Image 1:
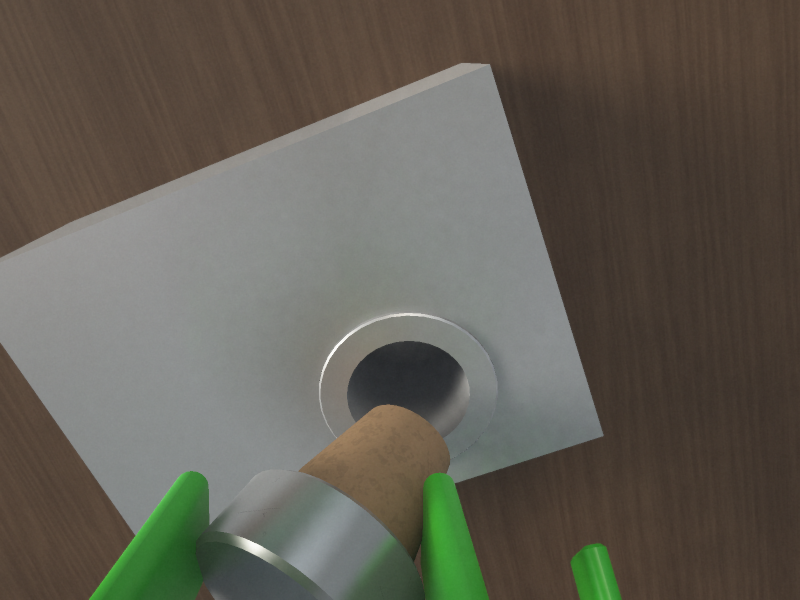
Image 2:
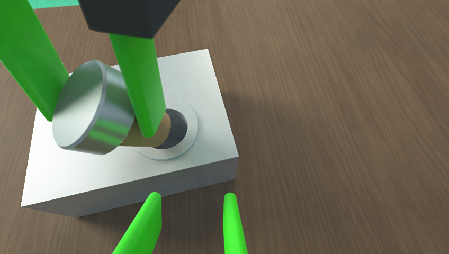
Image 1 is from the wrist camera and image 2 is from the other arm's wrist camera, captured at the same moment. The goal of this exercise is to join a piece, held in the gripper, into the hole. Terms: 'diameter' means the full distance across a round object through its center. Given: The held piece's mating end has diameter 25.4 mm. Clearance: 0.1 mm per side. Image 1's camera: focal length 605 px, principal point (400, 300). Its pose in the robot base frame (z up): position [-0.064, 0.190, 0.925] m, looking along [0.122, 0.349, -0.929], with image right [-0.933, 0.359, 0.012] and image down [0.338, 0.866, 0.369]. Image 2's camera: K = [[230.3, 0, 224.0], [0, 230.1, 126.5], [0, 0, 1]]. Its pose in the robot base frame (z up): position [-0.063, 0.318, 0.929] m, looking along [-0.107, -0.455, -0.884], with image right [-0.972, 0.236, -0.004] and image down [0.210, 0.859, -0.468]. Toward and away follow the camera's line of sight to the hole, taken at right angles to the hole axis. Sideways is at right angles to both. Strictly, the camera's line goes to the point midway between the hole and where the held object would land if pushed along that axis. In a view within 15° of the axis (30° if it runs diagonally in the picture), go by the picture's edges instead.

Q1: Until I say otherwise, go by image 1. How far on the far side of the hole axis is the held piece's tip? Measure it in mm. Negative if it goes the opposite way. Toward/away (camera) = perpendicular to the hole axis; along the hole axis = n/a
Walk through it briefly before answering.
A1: Image 1: tip at (406, 442), hole at (408, 396)
Image 2: tip at (157, 128), hole at (164, 127)
Let g be the gap along the axis, d the offset away from image 1's camera, and s the offset to the right in image 1
s ≈ -0.8 mm
In image 1 it looks 9.0 mm out along the axis: 0.51 g + 0.86 d = 9.0
In image 2 it looks 1.2 mm out along the axis: 0.52 g - 0.71 d - 0.49 s = 1.2
Solving: g = 8.8 mm, d = 5.3 mm
Answer: 5.3

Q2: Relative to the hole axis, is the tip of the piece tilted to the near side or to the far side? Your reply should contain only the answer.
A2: near side

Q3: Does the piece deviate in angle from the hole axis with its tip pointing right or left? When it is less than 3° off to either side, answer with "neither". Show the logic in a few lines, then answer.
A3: Tip at (406, 442)
30 mm back along its center line: (318, 567)
If it were straight, that would be at (411, 558)
The difference has a component of 96.6 px left
At about 6.33 px/mm, that's 96.6 / 6.33 = 15.3 mm
Its back end leans asin(15.3 / 30) = 31° that way, so its tip points right
Answer: right

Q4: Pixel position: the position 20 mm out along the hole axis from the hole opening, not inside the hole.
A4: (411, 454)

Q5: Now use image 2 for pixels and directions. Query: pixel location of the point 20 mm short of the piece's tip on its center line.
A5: (122, 117)

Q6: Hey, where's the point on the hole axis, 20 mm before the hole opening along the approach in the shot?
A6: (155, 108)

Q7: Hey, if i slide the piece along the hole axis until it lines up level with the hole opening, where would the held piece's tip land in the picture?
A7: (161, 136)

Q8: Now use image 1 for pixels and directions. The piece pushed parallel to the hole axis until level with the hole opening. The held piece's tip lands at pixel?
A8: (405, 418)
